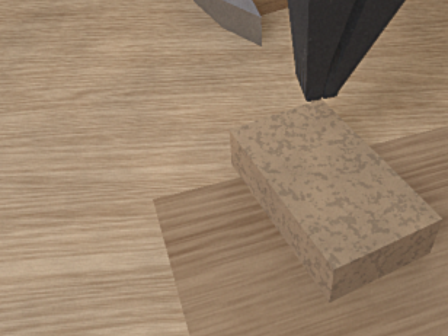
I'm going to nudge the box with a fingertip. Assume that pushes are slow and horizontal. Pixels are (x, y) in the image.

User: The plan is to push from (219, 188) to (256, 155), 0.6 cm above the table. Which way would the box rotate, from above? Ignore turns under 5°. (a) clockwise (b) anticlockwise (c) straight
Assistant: a
